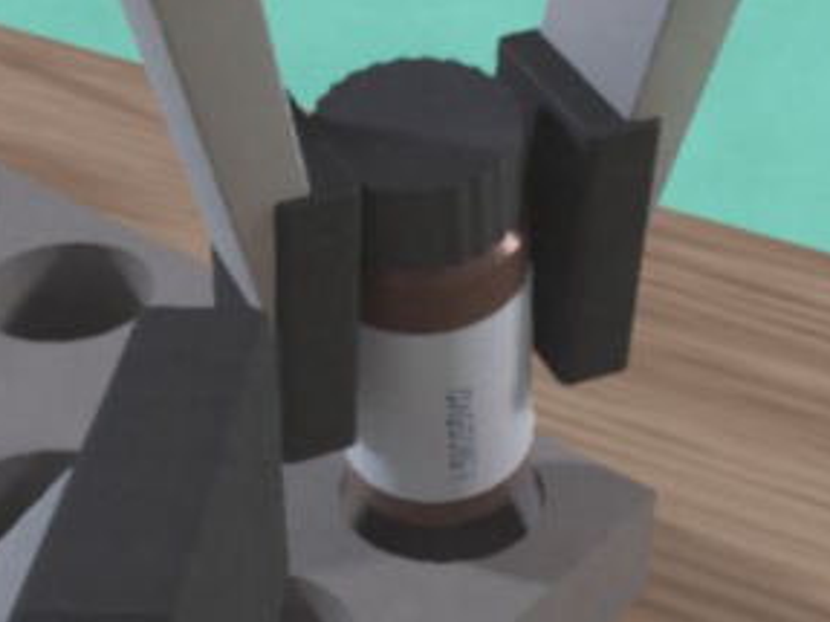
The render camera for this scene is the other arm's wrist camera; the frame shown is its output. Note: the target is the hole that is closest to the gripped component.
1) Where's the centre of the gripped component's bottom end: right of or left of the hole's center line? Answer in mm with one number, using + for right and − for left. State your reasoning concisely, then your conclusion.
Bottom at (440, 461), hole at (441, 492)
Gap along the axis ≈ 6.4 mm
Pushed straight in, it lands at (439, 496)
Its miss has a component of 1.9 px left
Scale that way ≈ 7.14 px/mm
Offset = 1.9 / 7.14 = 0.3 mm
Final answer: -0.3

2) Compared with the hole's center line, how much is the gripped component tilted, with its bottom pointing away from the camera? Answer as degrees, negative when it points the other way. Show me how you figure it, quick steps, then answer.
If it were straight, the gripped component would be seen about 50° from end-on
It's seen about 40° from end-on
Its rear end leans 50 - 40 = 10° closer to the camera, so its bottom points farther from the camera
Final answer: 10

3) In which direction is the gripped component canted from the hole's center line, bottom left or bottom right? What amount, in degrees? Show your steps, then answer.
Bottom at (440, 461)
50 mm back along its center line: (419, 185)
If it were straight, that would be at (444, 142)
The difference has a component of 24.5 px left
At about 8.42 px/mm, that's 24.5 / 8.42 = 2.9 mm
Its rear end leans asin(2.9 / 50) = 3° that way, so its bottom points right
Final answer: right, 3°

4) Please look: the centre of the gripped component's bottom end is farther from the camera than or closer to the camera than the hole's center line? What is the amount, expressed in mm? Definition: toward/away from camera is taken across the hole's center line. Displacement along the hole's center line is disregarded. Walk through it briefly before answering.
Bottom at (440, 461), hole at (441, 492)
Gap along the axis ≈ 6.4 mm
Pushed straight in, it lands at (439, 496)
Its miss has a component of 3.8 px closer to the camera
Scale that way ≈ 4.67 px/mm
Offset = 3.8 / 4.67 = 0.8 mm
Final answer: closer, 0.8 mm
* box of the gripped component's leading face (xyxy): [361, 403, 518, 523]
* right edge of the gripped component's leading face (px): (518, 459)
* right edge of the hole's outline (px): (544, 494)
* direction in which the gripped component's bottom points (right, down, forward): [0.05, 0.68, 0.73]
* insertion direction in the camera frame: [-0.01, 0.80, 0.60]
